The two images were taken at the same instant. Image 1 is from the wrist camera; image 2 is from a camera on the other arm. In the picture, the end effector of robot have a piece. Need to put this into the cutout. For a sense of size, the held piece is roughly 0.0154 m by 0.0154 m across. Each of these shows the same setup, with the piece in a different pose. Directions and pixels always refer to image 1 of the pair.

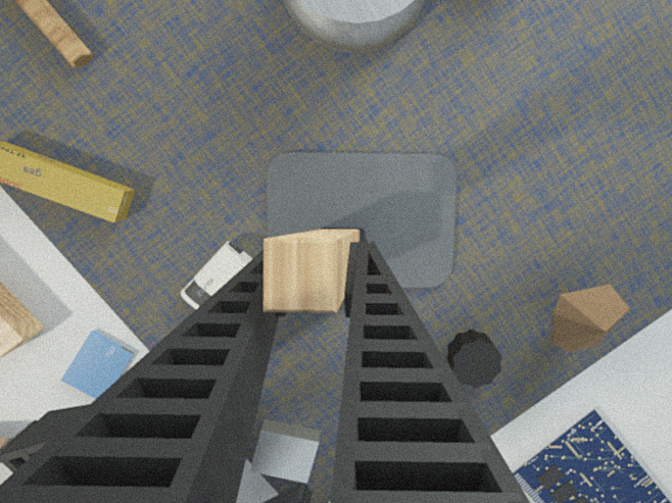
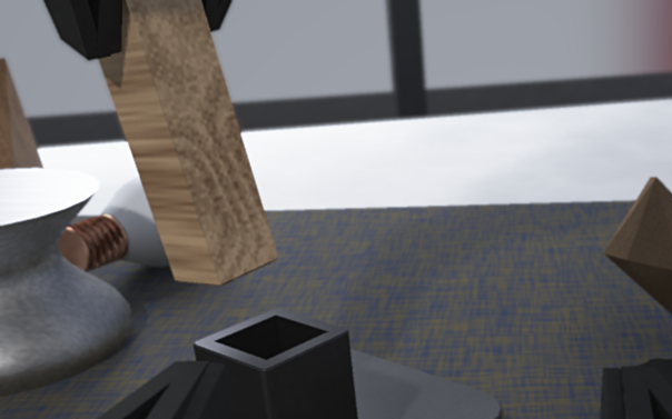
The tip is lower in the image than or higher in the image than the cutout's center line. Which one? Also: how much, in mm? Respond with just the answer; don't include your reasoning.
higher, 11.1 mm

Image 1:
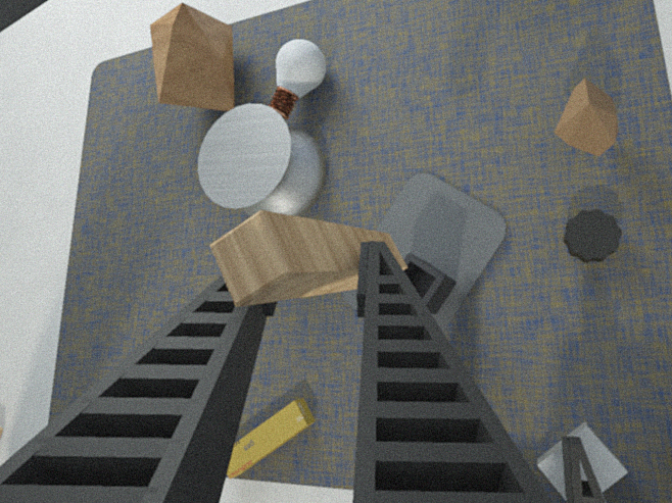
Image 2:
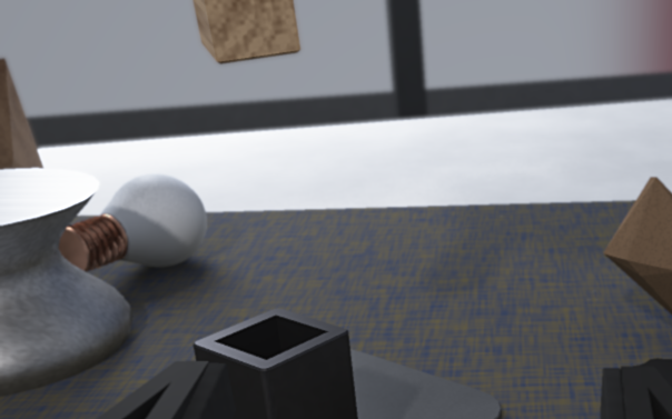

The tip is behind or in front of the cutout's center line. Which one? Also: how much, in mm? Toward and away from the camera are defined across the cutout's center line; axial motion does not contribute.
in front, 0.9 mm

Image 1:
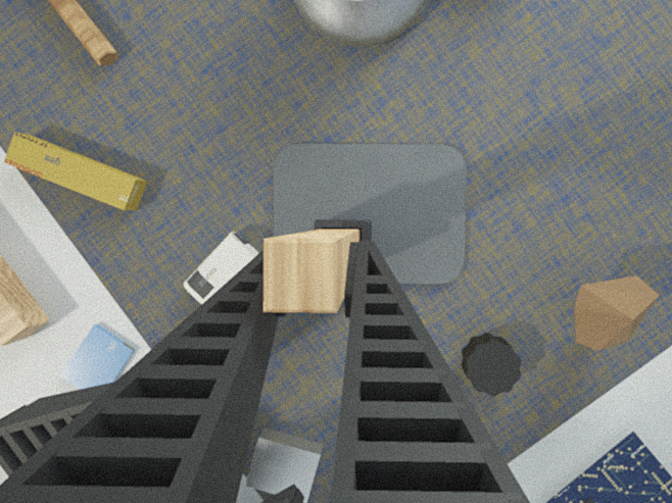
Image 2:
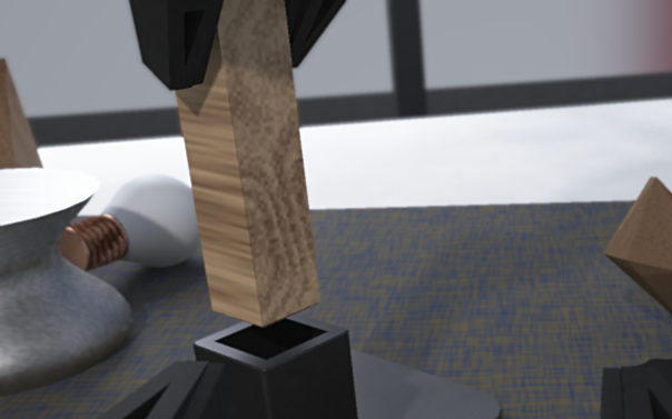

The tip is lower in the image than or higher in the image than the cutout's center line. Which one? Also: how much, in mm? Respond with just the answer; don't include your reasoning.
0.0 mm
